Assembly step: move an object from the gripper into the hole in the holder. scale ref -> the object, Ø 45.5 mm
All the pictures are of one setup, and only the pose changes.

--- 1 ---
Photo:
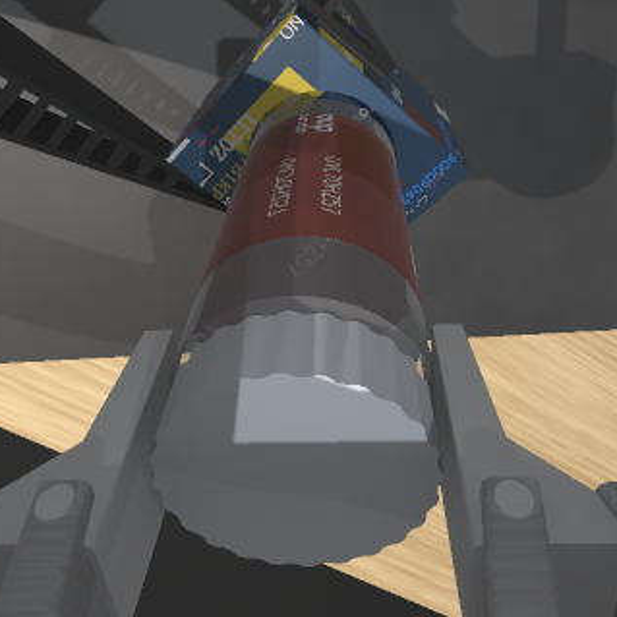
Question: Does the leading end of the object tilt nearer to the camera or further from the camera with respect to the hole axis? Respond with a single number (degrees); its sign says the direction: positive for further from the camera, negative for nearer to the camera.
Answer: 0

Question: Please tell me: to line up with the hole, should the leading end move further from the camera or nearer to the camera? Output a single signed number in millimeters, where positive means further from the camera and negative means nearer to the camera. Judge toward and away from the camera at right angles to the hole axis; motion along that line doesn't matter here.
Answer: 0.0

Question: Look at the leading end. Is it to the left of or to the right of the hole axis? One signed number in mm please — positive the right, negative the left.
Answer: 0.0
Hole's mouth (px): [322, 161]

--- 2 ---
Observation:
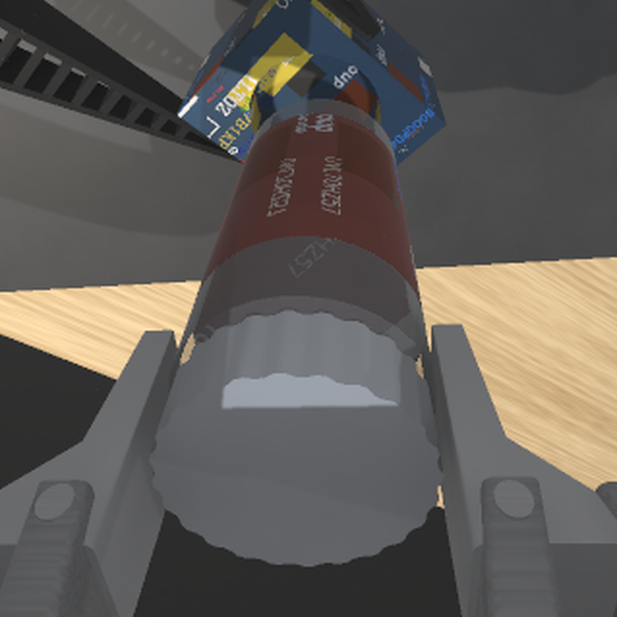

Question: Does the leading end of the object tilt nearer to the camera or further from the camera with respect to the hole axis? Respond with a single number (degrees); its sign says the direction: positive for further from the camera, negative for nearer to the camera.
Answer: +7

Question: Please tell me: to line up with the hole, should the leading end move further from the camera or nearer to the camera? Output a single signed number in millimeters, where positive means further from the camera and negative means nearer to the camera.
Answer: -0.2

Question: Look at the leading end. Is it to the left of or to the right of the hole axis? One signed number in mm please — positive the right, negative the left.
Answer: +3.4
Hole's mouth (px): [315, 116]
